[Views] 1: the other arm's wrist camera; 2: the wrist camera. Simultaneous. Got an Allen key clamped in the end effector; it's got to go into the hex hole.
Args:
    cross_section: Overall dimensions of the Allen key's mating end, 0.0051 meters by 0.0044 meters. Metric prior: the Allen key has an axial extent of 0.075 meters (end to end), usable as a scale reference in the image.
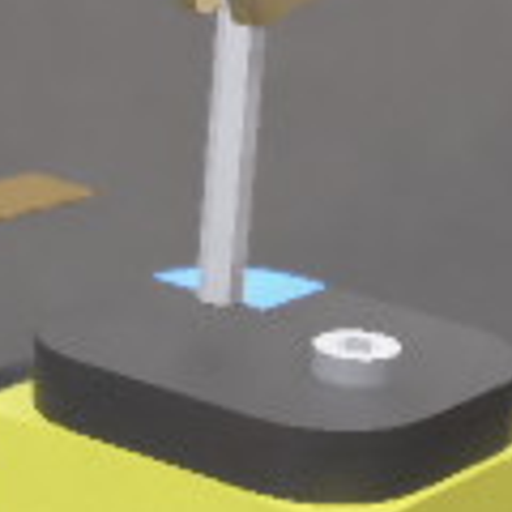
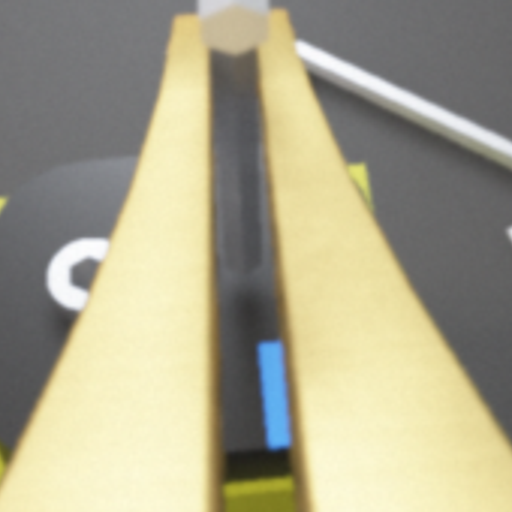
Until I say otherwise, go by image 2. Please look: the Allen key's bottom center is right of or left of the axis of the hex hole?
right
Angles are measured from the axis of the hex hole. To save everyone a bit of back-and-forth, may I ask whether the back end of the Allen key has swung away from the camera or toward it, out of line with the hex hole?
Toward
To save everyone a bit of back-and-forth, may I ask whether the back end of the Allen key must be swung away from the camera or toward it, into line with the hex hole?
Away
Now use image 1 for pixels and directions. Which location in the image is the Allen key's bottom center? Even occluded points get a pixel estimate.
(219, 301)
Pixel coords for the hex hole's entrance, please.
(357, 345)
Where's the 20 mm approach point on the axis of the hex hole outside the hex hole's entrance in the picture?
(371, 162)
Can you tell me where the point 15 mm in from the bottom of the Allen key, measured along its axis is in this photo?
(230, 167)
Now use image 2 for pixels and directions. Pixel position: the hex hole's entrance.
(87, 273)
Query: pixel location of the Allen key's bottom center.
(243, 257)
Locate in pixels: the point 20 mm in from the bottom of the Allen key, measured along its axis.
(238, 162)
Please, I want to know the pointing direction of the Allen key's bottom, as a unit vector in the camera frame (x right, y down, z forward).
[0.01, 0.69, 0.72]
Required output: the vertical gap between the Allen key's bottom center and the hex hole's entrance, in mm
0
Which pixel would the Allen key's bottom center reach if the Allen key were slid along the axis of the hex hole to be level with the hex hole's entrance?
(243, 258)
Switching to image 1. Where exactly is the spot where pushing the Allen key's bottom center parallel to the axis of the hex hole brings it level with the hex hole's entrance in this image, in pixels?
(219, 303)
